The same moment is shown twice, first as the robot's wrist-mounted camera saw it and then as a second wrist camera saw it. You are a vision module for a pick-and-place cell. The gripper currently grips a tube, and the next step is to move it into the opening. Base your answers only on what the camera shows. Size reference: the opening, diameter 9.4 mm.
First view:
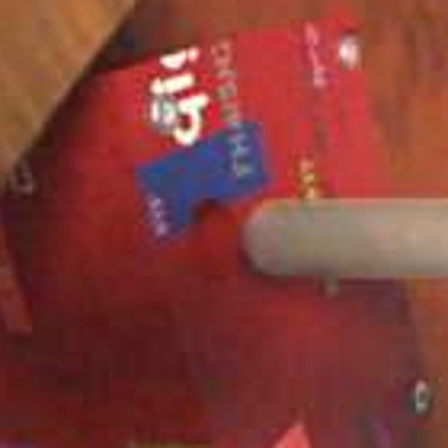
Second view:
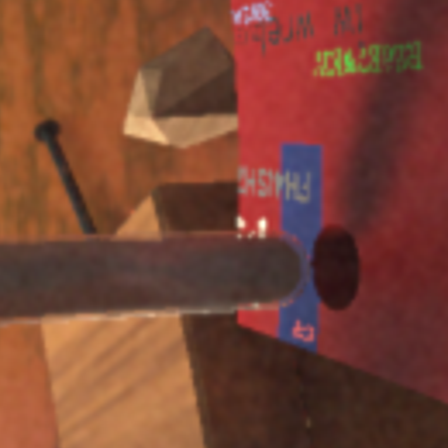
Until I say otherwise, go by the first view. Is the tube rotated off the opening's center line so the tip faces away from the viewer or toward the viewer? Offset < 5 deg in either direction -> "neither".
neither

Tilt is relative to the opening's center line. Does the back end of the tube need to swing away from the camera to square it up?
No
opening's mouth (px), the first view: (214, 240)
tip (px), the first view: (248, 237)
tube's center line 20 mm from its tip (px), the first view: (408, 238)
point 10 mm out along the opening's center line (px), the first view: (283, 236)
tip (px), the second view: (300, 267)
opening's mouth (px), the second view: (335, 267)
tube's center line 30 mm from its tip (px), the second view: (62, 278)
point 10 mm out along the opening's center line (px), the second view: (263, 272)
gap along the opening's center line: 0.0049 m
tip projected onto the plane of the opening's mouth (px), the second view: (334, 265)
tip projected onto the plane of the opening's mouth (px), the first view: (215, 239)
